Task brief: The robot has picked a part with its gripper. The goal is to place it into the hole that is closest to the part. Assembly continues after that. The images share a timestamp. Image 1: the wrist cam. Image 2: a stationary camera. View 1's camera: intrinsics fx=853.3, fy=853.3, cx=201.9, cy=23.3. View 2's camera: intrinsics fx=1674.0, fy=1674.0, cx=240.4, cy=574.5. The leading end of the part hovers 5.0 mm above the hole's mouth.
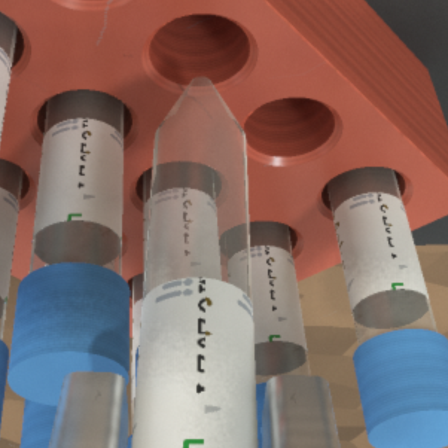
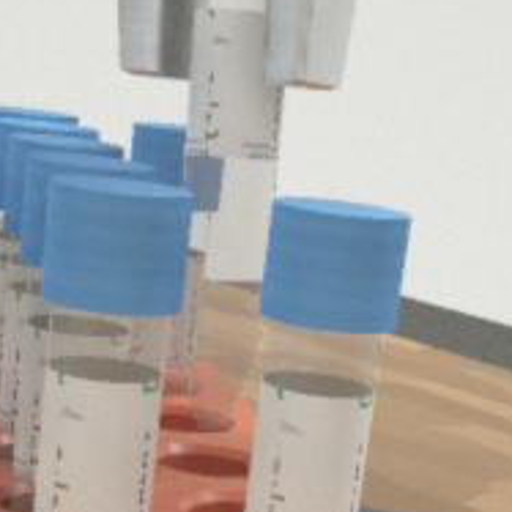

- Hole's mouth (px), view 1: (200, 56)
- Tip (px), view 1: (201, 84)
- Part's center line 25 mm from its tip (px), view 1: (198, 214)
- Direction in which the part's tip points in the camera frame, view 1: [0.01, -0.64, 0.77]
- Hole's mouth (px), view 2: (210, 460)
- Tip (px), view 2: (210, 429)
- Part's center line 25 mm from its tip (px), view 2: (223, 258)
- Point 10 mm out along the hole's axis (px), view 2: (218, 395)
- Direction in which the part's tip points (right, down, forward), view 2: [-0.08, 0.97, 0.25]
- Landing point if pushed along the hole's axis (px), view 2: (206, 461)
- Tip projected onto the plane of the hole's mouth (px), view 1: (199, 61)

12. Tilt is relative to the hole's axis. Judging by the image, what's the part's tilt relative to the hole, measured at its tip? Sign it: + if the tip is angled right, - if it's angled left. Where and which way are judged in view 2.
2.2°

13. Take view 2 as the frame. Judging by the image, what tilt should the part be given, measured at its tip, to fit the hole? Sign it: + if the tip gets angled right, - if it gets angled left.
-2.2°

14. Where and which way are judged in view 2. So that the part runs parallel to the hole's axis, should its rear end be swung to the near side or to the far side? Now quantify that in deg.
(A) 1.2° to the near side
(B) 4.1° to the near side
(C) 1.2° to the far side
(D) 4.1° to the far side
B

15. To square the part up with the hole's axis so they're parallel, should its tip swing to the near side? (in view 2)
No

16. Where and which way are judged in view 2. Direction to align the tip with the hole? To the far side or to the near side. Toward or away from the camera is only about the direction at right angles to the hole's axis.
Far side

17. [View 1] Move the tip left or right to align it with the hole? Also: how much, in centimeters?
0.01 cm right
